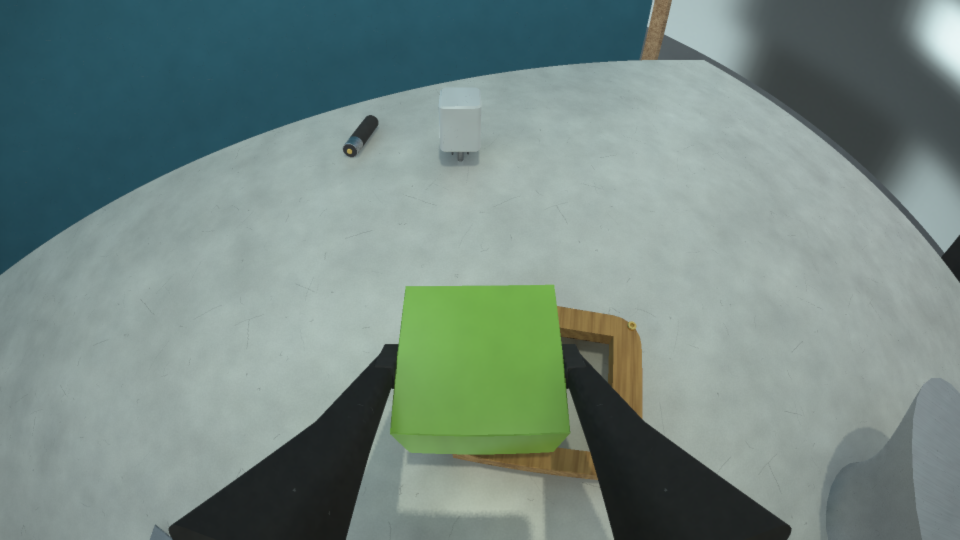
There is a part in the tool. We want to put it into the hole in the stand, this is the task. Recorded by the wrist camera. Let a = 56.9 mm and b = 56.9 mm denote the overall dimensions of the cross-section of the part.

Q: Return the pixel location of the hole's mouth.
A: (549, 382)
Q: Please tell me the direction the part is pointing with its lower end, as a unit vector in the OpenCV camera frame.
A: [0.02, 0.60, 0.80]
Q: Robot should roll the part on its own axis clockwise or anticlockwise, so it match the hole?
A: clockwise
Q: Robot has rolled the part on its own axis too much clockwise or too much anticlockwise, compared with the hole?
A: anticlockwise
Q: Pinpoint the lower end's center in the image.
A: (481, 388)
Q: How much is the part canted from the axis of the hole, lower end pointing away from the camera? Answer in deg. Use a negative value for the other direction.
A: 3
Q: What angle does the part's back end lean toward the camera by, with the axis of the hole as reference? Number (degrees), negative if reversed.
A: 3
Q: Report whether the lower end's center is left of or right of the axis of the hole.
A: left
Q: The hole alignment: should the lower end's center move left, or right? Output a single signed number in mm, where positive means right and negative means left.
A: 27.7
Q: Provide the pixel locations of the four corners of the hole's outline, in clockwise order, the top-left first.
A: (496, 316), (613, 336), (608, 453), (471, 432)
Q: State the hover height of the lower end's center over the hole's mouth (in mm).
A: 3.7 mm
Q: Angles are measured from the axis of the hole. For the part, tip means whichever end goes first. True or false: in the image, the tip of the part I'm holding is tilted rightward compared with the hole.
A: True
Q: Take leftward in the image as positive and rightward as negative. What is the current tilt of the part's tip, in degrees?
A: -2°
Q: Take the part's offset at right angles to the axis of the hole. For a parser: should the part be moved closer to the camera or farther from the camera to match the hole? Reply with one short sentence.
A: It should be moved farther from the camera.
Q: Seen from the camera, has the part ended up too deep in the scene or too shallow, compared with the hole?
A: Too shallow
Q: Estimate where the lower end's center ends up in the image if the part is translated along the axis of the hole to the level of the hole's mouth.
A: (481, 391)
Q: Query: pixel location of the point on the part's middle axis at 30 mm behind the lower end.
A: (480, 360)
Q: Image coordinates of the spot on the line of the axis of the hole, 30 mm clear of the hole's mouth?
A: (564, 351)
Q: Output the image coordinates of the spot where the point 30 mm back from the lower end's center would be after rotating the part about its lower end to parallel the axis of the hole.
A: (483, 357)
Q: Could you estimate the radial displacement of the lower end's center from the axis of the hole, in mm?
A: 30.7 mm
